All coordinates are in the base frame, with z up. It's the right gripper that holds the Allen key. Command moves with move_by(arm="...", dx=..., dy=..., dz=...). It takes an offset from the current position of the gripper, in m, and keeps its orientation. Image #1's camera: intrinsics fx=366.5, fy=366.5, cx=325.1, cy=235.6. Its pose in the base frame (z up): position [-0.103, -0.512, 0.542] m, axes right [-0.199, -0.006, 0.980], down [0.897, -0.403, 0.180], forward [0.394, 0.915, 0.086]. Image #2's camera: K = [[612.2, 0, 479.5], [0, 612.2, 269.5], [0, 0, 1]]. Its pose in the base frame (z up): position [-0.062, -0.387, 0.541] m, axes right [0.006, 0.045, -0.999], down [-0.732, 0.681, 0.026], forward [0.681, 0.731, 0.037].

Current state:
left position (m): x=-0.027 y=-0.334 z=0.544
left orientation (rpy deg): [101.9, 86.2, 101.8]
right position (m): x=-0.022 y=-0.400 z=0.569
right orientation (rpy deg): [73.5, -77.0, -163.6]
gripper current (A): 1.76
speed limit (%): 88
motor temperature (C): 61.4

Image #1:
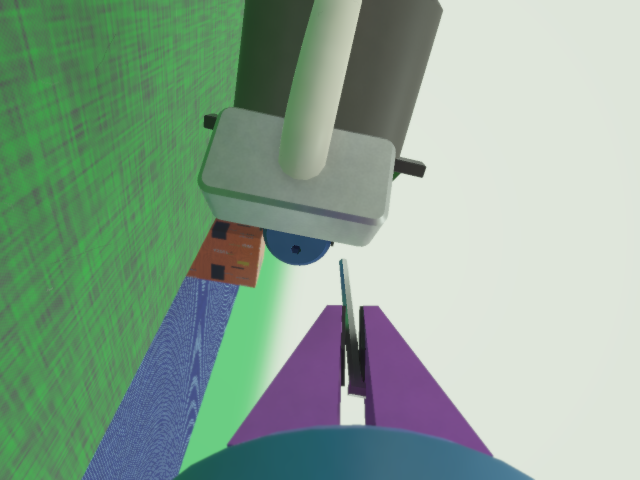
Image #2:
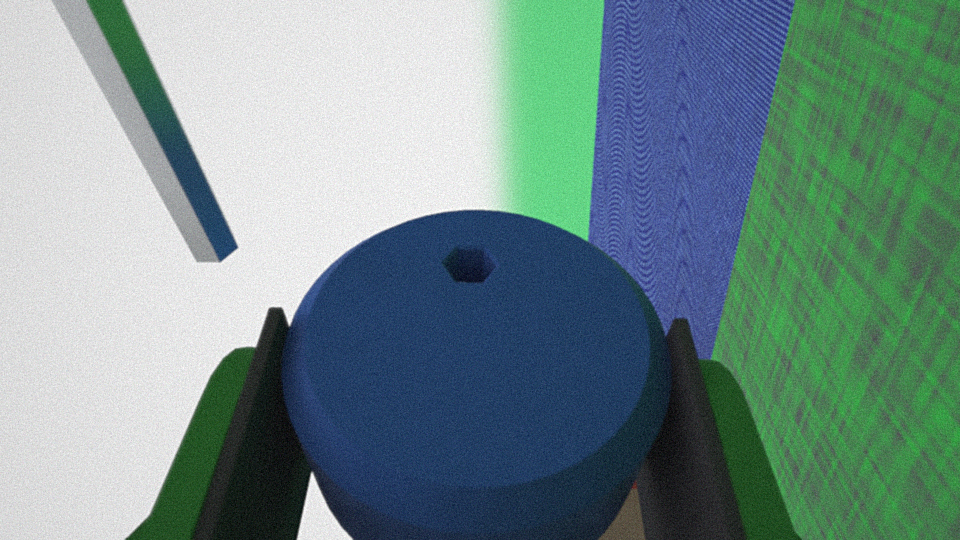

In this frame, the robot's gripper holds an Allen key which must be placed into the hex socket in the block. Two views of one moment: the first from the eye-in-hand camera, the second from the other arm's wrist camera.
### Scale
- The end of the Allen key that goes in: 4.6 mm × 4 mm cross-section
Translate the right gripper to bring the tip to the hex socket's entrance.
move_by(arm="right", dx=-0.001, dy=0.002, dz=-0.025)
